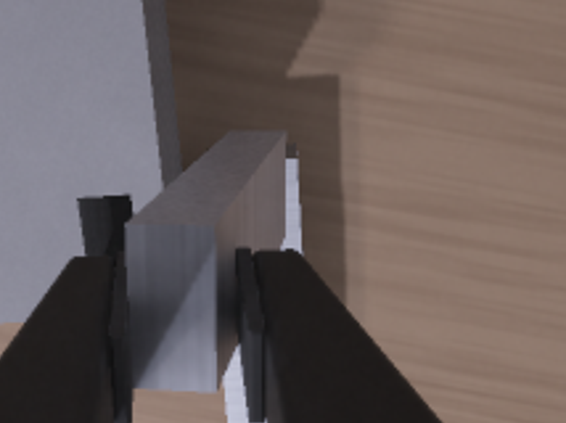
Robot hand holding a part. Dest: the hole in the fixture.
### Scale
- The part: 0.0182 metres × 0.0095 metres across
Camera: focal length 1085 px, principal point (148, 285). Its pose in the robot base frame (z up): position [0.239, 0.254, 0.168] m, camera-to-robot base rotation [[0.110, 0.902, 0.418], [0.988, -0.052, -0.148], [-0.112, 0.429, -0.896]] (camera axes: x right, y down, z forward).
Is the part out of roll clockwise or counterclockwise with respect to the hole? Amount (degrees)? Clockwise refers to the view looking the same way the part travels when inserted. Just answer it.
clockwise, 3°
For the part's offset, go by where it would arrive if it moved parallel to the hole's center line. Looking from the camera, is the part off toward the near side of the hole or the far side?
Near side
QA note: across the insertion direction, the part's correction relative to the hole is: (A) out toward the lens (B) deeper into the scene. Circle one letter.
B
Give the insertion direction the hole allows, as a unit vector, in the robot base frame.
[0.00, 0.00, -1.00]
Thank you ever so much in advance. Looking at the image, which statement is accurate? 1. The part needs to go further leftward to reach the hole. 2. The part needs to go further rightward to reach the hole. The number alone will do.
1
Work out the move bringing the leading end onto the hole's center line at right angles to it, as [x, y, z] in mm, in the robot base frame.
[11.0, -27.7, 0.0]
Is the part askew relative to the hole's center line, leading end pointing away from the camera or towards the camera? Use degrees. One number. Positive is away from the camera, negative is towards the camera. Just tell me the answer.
8
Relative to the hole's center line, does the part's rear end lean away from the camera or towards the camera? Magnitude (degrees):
towards, 8°
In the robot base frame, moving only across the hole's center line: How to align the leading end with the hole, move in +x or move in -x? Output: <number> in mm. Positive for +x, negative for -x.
11.0
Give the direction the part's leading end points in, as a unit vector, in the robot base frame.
[0.18, 0.09, -0.98]
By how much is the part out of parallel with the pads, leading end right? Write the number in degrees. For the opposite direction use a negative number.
11
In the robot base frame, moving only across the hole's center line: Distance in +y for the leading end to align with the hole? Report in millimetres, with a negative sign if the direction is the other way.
-27.7
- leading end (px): (258, 183)
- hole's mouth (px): (110, 243)
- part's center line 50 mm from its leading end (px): (211, 252)
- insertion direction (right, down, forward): [0.11, -0.43, 0.90]
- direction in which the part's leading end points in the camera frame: [0.22, -0.26, 0.94]
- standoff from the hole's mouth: 3.7 mm
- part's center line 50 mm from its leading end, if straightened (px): (250, 316)
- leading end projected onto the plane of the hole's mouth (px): (258, 176)
